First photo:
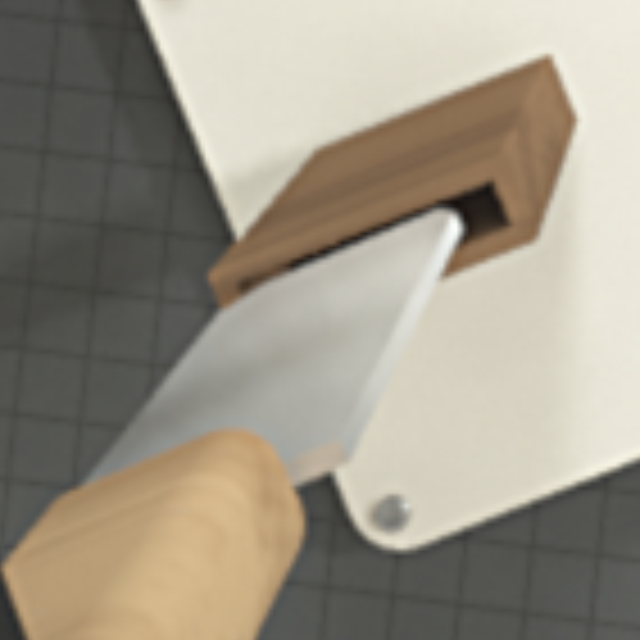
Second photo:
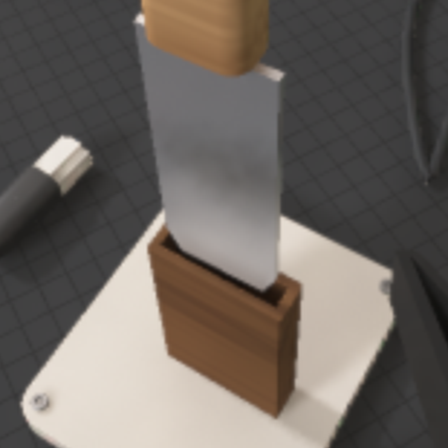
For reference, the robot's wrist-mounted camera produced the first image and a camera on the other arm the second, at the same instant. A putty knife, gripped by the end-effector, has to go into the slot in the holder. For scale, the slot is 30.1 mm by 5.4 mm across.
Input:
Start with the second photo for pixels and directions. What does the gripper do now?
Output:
Shift the putty knife 2.1 mm to the far side. Then guide it straight in.
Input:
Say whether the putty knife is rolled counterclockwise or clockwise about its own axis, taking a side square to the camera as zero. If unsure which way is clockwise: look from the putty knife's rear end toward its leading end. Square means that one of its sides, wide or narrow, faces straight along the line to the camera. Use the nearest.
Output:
Clockwise
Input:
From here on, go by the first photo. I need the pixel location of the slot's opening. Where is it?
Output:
(373, 256)
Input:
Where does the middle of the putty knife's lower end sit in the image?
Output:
(353, 250)
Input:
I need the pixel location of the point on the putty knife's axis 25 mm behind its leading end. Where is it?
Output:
(306, 322)
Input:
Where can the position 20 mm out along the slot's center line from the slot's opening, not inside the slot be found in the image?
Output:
(339, 312)
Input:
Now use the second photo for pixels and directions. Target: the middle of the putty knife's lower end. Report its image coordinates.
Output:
(222, 268)
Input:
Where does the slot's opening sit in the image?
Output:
(223, 265)
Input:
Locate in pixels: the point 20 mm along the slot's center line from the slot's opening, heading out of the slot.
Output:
(220, 218)
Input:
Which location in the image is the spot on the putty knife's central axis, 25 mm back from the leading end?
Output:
(218, 207)
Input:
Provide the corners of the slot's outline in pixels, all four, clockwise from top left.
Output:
(173, 226), (288, 287), (276, 307), (160, 244)
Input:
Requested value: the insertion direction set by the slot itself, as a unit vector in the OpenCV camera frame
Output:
[0.04, 0.63, 0.77]
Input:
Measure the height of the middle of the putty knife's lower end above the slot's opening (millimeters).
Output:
2.7 mm
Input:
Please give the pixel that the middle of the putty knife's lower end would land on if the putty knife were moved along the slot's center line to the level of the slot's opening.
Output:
(222, 274)
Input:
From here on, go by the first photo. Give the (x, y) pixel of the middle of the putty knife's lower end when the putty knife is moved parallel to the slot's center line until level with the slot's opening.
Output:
(357, 243)
